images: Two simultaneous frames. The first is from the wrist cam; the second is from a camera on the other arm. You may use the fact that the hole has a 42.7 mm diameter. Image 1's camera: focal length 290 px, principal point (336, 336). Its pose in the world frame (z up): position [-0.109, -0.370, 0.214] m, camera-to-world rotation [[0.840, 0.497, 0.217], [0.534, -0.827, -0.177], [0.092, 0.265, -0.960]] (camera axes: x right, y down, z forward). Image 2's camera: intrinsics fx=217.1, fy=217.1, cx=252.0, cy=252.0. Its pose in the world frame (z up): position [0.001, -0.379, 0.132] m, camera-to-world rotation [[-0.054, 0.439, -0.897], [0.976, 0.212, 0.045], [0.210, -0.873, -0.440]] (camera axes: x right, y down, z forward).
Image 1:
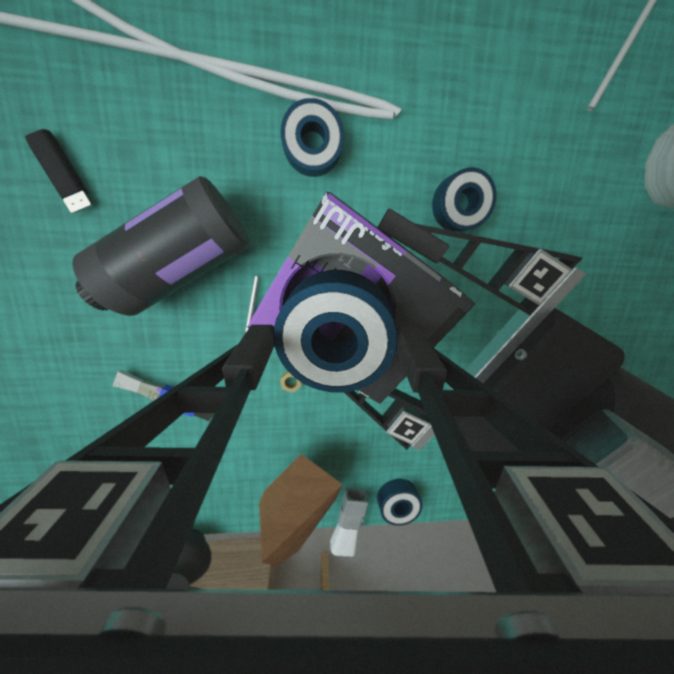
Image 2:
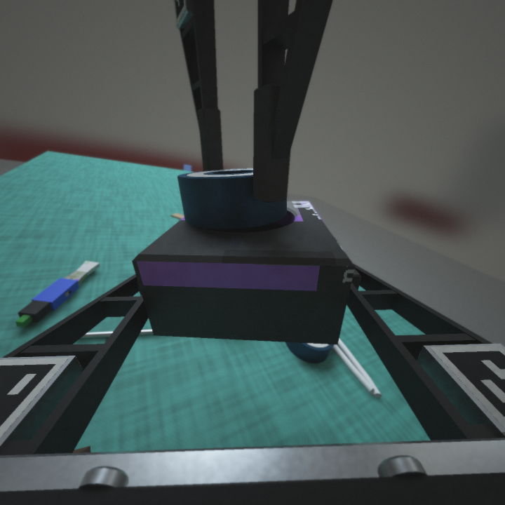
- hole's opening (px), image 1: (337, 312)
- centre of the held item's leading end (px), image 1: (337, 323)
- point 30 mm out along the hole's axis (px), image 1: (334, 350)
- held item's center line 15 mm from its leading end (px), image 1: (334, 341)
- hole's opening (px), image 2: (244, 214)
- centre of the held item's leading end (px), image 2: (236, 213)
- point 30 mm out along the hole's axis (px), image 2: (242, 134)
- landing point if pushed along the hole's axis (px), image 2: (236, 215)
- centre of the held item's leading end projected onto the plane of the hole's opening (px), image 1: (337, 322)
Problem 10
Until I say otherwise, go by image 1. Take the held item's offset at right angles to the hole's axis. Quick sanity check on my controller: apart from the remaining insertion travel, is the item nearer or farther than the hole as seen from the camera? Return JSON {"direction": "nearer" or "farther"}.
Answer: {"direction": "farther"}
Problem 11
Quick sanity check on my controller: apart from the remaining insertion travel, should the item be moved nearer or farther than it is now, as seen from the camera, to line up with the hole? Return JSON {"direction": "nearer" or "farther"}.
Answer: {"direction": "nearer"}
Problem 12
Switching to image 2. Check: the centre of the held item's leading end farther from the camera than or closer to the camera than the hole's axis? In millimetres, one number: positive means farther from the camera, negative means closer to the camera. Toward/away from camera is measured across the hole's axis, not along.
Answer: -2.0
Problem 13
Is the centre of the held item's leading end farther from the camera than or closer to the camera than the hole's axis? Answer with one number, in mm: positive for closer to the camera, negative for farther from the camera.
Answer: +2.0
